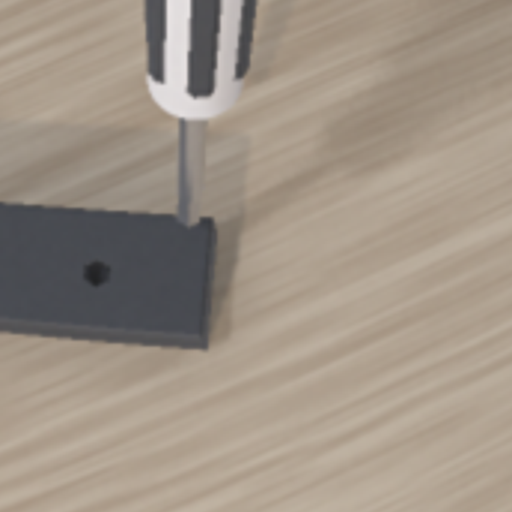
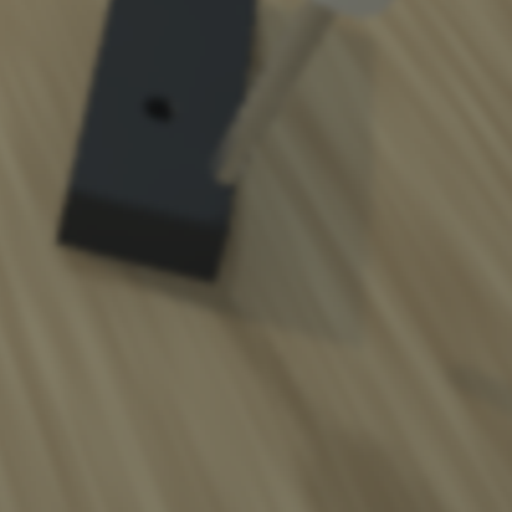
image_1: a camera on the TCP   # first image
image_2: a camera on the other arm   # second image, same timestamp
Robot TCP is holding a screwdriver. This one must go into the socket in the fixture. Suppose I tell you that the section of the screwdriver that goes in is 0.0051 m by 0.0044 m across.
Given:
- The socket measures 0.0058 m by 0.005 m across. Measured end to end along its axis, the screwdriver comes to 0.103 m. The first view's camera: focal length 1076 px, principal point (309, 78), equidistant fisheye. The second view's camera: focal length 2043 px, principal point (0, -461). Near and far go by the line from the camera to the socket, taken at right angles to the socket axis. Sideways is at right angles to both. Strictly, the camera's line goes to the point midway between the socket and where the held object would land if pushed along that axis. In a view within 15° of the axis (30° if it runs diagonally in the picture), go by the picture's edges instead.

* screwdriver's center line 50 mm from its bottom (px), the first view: (196, 66)
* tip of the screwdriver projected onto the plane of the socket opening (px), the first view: (192, 227)
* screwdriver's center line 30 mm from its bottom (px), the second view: (297, 47)
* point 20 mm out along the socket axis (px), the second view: (182, 13)
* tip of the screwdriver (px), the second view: (223, 171)
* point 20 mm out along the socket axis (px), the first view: (77, 242)
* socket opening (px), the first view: (97, 272)
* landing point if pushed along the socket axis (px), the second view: (214, 206)
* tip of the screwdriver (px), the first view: (188, 216)
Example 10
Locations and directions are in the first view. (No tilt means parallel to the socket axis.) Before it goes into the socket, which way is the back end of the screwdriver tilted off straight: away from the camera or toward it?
The back end is tilted 6° away from the camera.
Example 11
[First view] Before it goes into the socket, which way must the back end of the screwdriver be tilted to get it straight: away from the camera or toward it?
The back end must be tilted 6° toward the camera.
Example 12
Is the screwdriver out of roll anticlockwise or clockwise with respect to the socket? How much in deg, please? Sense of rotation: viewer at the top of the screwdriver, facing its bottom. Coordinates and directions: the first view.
Unclear from this view: probably between 18° clockwise and 12° anticlockwise. A closer look or another angle would help.
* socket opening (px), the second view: (160, 108)
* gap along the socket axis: 7.3 mm
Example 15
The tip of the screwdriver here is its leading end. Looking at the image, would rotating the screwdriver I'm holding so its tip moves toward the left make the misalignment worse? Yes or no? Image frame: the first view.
Yes
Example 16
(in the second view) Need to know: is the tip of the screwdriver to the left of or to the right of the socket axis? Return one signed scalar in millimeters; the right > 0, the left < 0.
12.1
